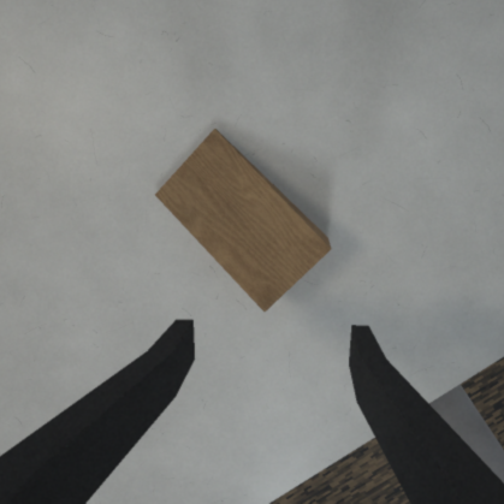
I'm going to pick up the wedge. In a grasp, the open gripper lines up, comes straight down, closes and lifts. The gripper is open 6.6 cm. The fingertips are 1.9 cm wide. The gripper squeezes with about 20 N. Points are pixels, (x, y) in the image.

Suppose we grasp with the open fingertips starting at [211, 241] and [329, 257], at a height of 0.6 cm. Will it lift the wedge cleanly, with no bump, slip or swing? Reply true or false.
false
